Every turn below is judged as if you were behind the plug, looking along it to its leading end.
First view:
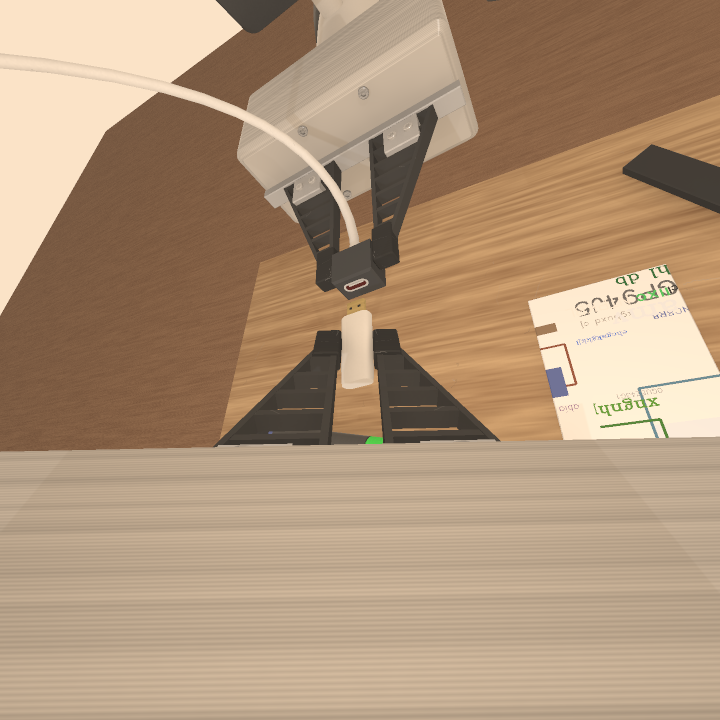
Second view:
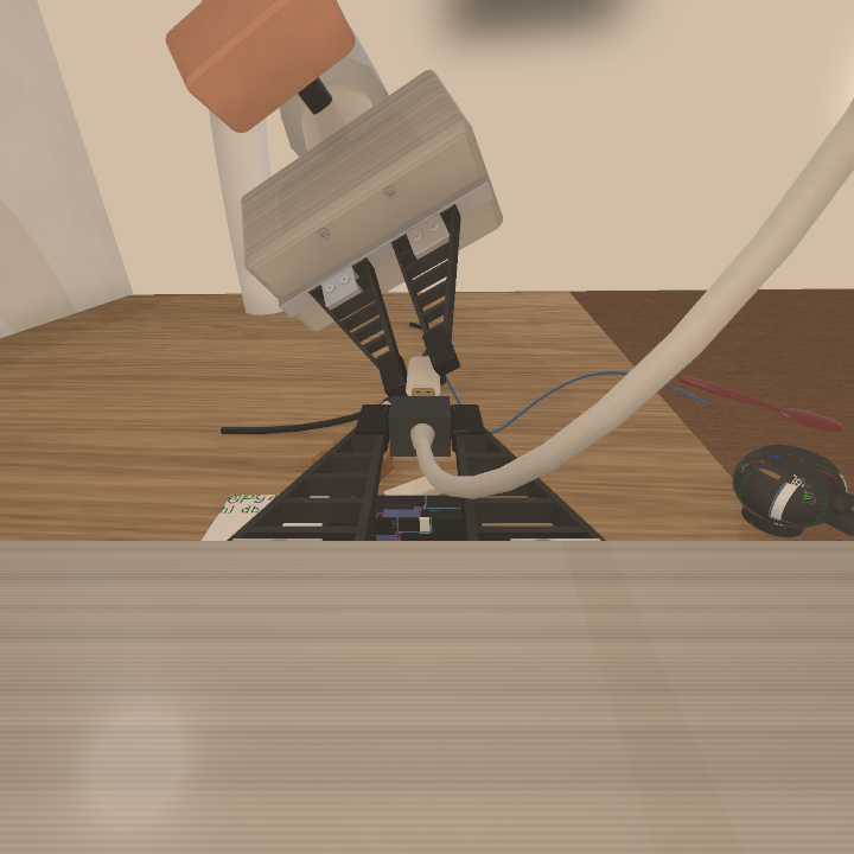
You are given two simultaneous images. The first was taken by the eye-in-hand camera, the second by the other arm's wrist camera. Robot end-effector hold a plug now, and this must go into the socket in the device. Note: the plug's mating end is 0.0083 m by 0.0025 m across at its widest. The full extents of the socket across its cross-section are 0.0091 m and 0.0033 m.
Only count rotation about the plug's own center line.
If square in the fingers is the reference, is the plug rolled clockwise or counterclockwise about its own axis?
Counterclockwise

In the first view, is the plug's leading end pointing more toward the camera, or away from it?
Away
